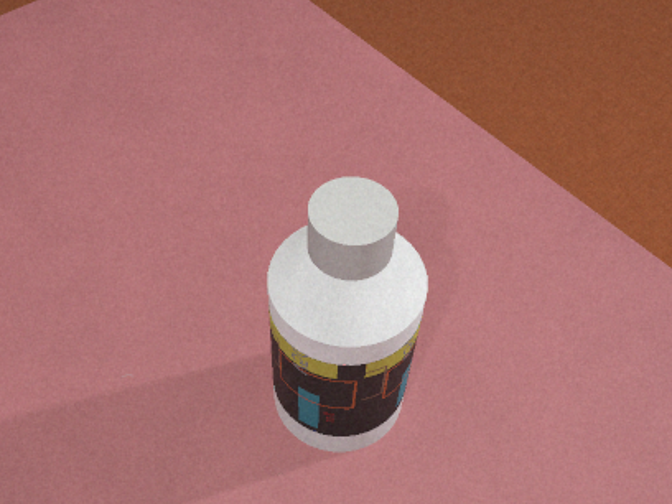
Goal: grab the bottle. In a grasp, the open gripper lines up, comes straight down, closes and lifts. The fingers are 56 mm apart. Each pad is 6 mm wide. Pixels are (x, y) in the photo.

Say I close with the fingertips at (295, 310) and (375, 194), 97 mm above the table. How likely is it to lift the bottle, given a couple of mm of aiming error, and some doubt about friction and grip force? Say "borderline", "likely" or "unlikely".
borderline
